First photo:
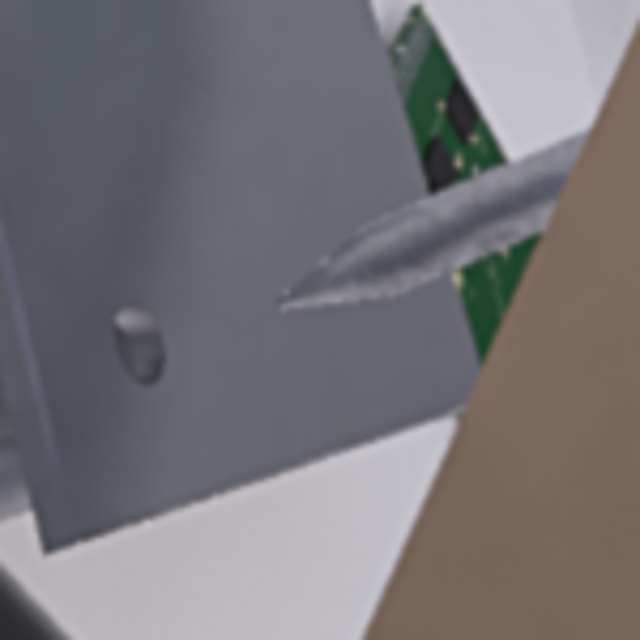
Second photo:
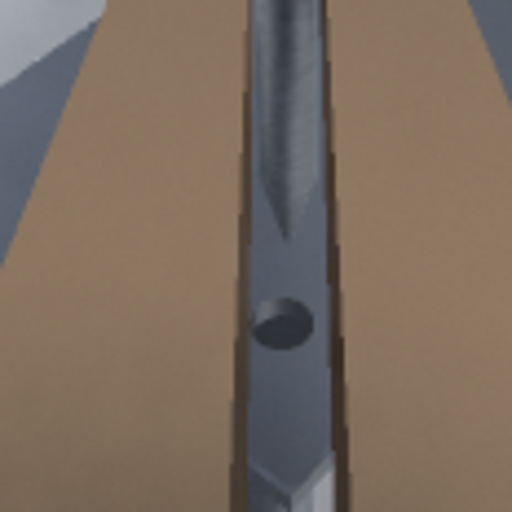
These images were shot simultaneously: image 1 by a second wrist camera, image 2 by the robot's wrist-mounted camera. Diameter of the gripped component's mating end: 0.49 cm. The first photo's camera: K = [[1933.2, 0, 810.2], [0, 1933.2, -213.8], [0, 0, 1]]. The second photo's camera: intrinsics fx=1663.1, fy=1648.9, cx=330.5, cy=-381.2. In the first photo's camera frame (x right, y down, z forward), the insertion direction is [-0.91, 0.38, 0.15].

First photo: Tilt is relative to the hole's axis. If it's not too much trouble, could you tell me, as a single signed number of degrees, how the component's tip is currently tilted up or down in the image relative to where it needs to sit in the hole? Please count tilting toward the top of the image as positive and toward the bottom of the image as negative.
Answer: -2°
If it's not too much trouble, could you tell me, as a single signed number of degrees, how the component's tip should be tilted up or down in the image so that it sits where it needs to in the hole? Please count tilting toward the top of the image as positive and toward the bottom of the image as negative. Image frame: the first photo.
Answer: +2°
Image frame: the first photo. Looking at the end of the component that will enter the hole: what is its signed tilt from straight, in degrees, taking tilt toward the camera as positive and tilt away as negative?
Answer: 3°
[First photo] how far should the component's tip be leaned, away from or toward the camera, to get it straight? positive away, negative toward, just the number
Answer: +3°
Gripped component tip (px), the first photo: (280, 303)
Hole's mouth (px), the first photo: (140, 345)
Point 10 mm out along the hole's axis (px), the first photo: (270, 294)
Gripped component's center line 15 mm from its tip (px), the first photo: (483, 214)
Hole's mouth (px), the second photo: (282, 323)
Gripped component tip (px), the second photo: (288, 240)
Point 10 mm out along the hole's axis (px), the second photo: (281, 240)
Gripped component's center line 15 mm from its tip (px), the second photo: (287, 95)
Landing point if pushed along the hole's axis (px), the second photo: (289, 327)
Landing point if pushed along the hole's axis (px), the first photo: (143, 355)
